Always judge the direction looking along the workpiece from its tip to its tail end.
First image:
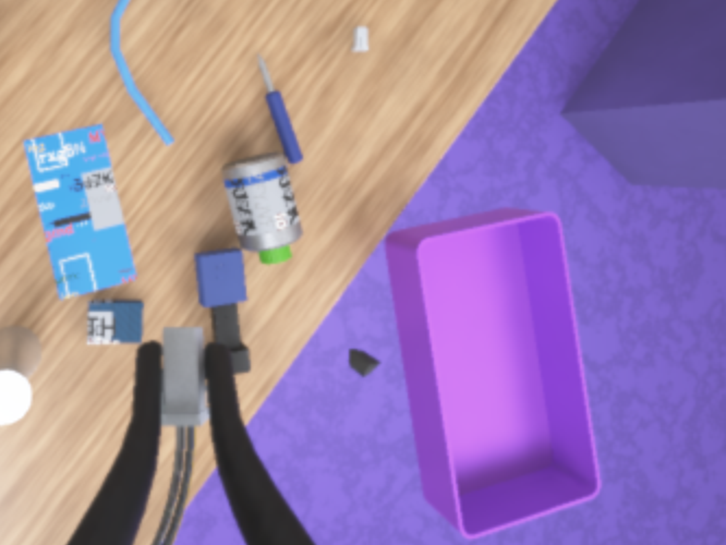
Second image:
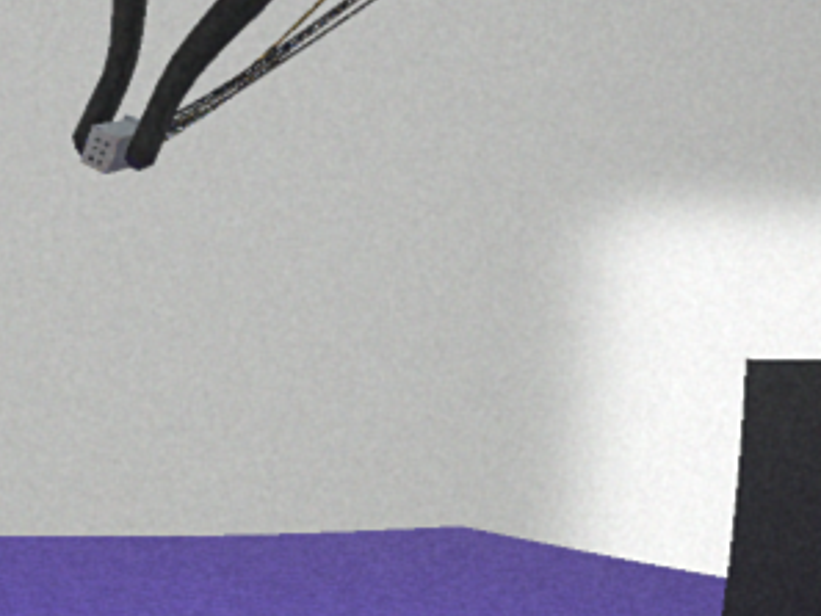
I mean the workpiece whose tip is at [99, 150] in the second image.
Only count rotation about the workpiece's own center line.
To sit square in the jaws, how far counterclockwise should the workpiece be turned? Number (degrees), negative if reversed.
14
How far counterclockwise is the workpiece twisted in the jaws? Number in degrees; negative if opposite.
-14
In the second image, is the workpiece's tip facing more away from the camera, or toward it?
toward
